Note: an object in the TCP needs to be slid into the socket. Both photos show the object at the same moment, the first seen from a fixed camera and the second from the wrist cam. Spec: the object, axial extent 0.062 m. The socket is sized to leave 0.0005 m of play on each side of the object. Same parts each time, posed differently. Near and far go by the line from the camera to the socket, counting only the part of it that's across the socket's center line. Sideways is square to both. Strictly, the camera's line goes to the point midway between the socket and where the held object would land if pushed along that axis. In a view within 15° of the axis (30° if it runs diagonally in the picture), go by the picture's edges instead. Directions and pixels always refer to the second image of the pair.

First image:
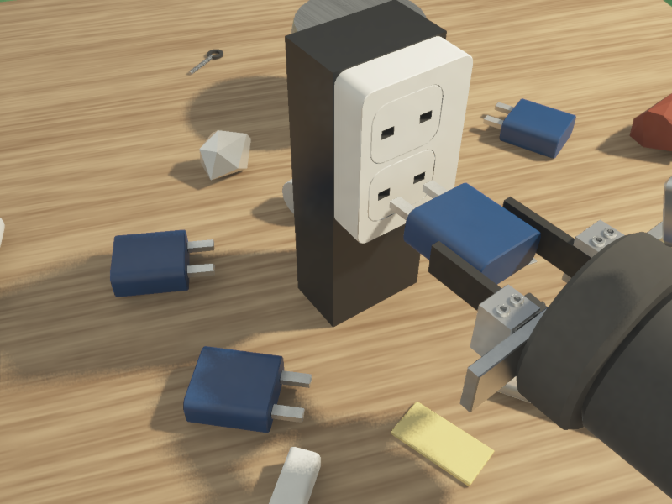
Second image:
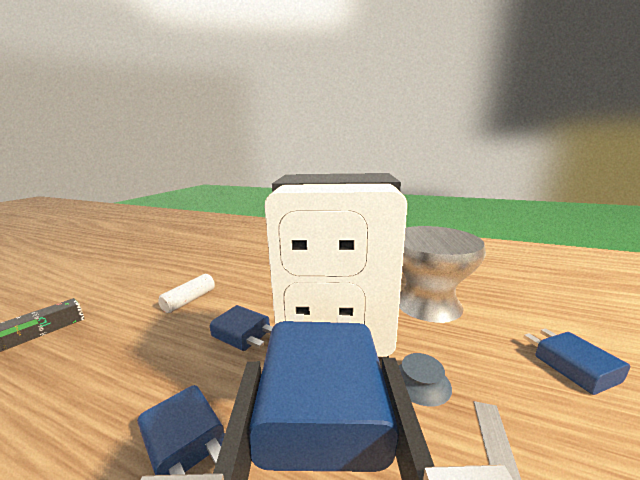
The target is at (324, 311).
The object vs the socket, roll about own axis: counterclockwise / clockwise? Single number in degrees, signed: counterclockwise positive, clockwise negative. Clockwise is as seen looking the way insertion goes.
-4

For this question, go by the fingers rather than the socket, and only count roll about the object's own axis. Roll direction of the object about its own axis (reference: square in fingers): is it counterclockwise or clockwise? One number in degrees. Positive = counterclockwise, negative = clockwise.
-4

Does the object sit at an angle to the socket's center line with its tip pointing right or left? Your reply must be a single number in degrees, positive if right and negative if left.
-5

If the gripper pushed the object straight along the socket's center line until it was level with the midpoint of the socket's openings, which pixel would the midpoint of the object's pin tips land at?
(321, 308)

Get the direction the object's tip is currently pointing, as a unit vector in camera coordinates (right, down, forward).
[-0.01, -0.34, 0.94]

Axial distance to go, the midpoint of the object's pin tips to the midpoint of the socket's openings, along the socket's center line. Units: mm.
8.2 mm

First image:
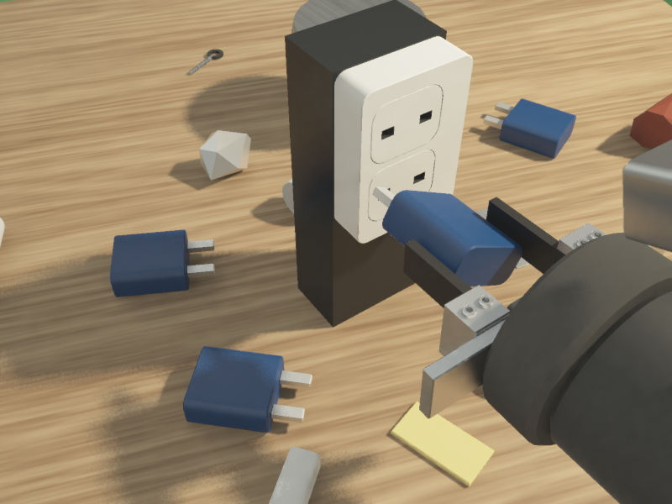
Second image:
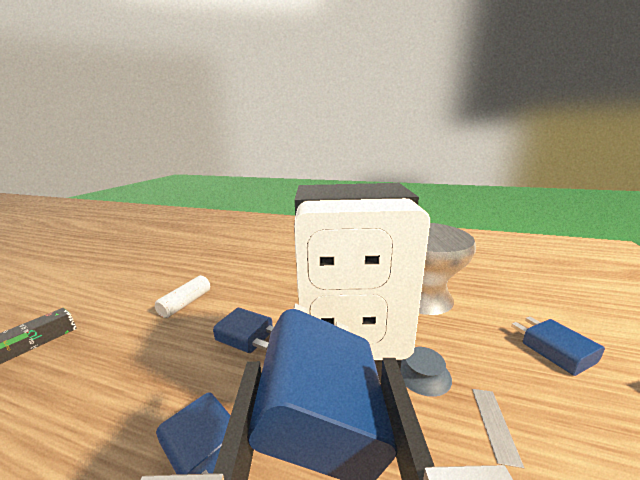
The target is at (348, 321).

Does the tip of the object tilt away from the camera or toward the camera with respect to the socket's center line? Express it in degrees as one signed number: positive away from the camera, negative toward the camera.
2

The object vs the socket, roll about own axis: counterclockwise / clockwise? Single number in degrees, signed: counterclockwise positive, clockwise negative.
-29

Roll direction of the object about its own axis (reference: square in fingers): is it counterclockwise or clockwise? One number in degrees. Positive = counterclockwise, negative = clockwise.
-29

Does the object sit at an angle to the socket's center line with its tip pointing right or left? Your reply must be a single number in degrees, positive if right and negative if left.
0

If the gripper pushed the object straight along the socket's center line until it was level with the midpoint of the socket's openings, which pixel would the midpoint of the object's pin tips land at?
(319, 303)

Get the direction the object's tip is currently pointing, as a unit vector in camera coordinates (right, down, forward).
[-0.01, -0.34, 0.94]

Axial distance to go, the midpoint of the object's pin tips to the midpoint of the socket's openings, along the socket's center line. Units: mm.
12.1 mm

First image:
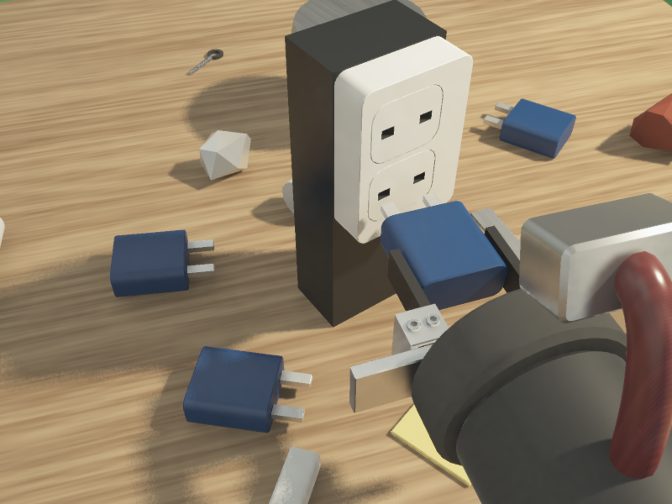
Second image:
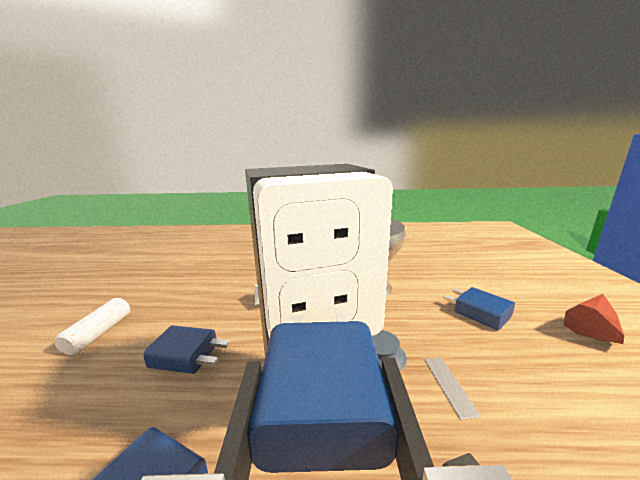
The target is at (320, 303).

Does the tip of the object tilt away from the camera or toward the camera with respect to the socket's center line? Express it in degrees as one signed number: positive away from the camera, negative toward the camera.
7

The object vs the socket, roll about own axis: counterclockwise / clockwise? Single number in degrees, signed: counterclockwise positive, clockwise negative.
0

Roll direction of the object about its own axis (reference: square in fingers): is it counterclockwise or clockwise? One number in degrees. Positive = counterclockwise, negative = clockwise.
0

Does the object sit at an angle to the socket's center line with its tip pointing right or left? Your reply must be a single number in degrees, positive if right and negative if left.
15

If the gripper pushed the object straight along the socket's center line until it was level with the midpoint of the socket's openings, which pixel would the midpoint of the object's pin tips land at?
(315, 308)

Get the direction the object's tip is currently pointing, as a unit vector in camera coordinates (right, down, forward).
[-0.01, -0.34, 0.94]

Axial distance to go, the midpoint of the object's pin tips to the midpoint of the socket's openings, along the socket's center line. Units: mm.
8.0 mm

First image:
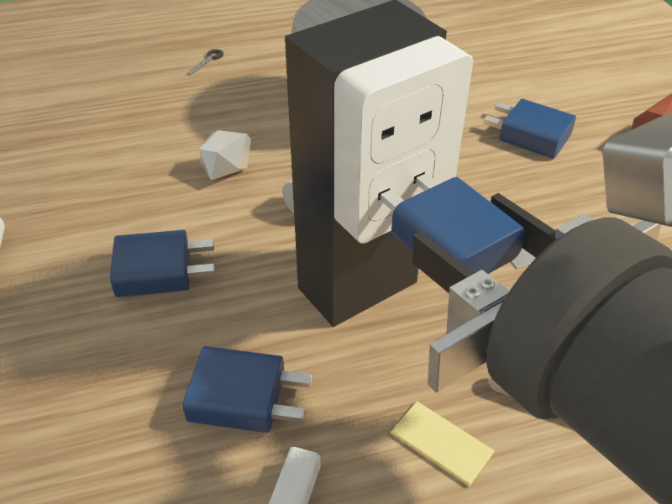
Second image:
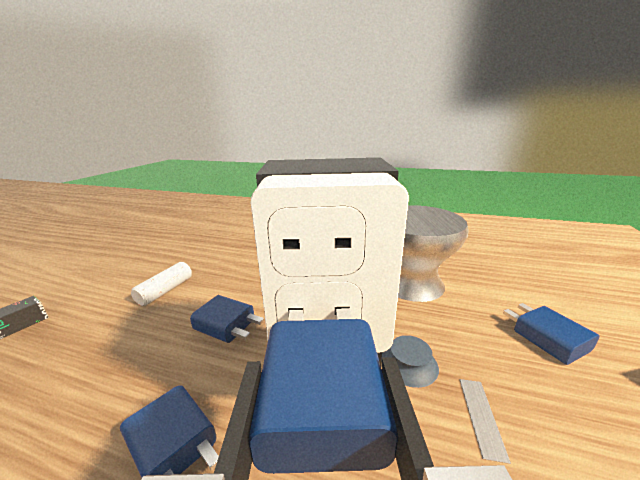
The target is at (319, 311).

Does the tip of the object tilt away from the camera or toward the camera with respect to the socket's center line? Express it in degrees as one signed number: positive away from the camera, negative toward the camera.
0

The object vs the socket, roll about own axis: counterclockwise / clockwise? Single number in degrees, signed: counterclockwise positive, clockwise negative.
0

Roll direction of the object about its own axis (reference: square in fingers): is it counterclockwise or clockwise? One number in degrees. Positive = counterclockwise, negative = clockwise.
0

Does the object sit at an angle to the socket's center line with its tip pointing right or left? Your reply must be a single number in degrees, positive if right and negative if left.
0

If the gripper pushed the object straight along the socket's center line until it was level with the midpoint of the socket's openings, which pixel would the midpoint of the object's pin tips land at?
(319, 311)

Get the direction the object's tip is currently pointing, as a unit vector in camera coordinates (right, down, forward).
[-0.02, -0.41, 0.91]

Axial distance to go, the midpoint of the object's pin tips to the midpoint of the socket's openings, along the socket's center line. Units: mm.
0.5 mm
